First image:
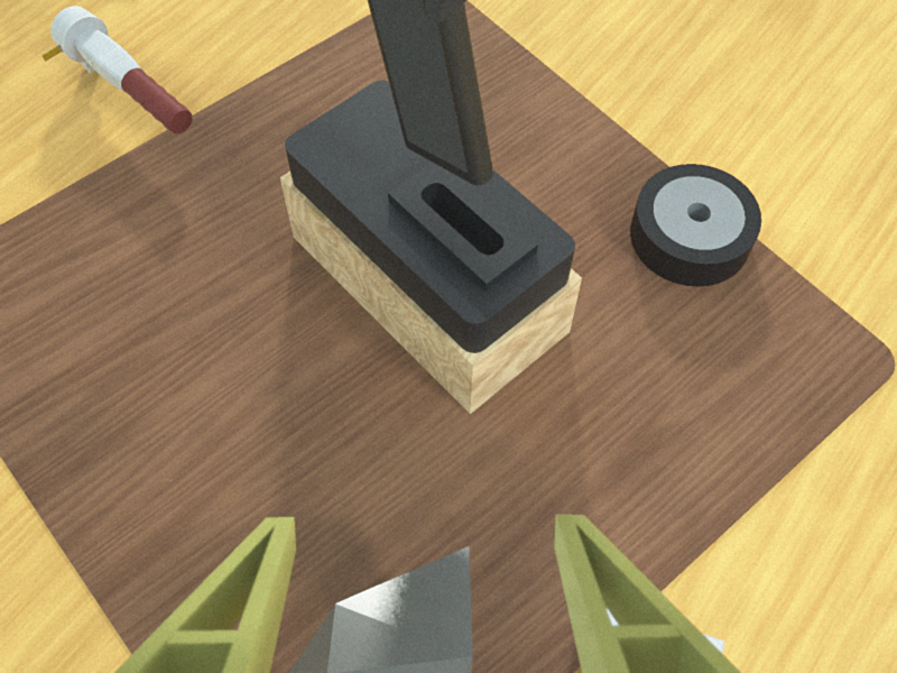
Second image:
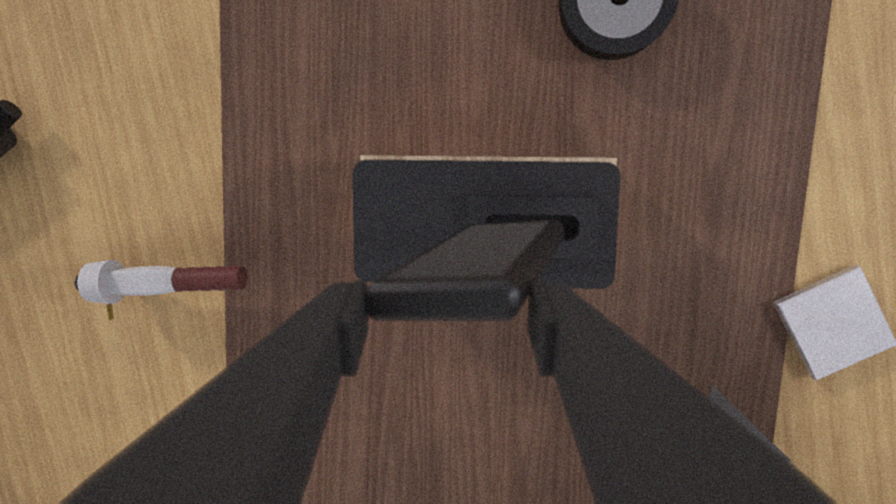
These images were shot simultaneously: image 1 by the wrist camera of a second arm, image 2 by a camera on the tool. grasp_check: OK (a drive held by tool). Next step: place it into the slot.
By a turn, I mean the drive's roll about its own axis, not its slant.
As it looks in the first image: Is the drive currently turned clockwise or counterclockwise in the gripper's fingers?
Counterclockwise

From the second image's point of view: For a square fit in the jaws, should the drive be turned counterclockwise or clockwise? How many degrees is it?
Clockwise, 6°

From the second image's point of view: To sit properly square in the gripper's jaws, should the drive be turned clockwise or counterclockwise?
Clockwise

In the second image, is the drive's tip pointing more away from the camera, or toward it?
Away

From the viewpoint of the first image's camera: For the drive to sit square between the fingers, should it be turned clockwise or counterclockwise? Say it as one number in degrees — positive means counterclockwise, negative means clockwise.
-6
